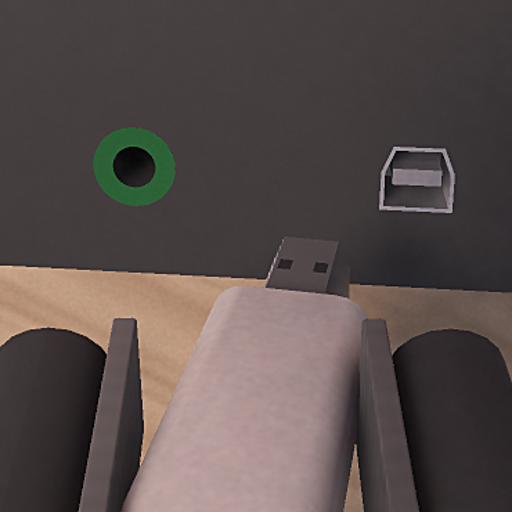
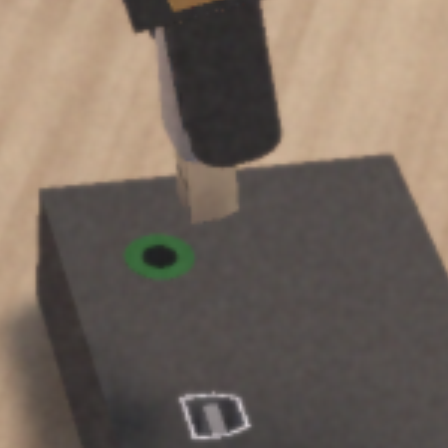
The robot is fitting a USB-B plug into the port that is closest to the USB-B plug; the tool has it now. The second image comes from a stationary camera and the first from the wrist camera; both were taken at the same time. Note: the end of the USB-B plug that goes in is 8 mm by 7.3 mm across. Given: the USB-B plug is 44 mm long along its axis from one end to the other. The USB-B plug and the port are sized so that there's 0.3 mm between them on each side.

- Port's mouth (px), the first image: (417, 179)
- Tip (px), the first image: (311, 268)
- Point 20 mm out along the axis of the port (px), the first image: (430, 241)
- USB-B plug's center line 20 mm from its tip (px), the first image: (275, 387)
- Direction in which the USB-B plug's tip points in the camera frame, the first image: [0.21, -0.35, 0.91]
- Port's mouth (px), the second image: (215, 415)
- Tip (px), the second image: (209, 206)
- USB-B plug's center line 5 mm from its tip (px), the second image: (207, 177)
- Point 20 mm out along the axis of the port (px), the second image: (224, 312)
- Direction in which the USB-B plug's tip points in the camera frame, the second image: [0.09, 0.79, 0.60]
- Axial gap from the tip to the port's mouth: 29.2 mm
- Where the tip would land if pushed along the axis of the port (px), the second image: (197, 358)
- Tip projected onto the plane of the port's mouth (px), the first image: (317, 173)

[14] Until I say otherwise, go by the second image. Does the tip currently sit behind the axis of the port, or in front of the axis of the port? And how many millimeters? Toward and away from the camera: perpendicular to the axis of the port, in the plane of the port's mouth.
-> 12.6 mm behind

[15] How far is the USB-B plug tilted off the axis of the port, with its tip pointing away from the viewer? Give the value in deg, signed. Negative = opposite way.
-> -5

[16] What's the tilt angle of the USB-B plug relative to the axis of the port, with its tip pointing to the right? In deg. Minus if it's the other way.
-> 7

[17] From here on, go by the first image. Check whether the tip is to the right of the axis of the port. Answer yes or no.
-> No

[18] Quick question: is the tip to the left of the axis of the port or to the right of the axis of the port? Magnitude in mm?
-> 13.0 mm left

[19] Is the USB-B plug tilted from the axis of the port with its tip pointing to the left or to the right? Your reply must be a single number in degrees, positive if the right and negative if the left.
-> 8

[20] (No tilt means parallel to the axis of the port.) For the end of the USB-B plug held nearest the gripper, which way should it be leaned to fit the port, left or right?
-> right
